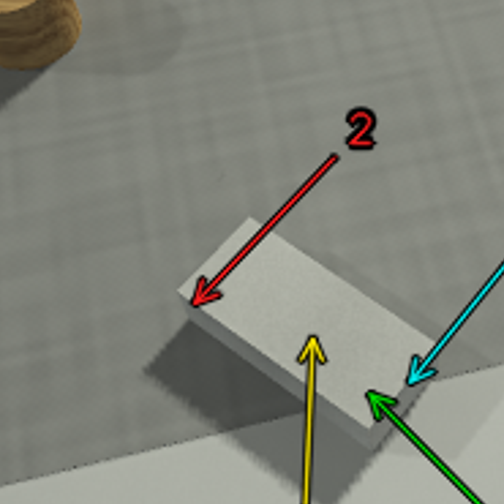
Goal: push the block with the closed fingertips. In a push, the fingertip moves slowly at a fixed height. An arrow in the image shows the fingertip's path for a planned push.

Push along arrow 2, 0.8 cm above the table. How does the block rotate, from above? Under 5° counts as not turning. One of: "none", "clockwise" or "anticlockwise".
anticlockwise
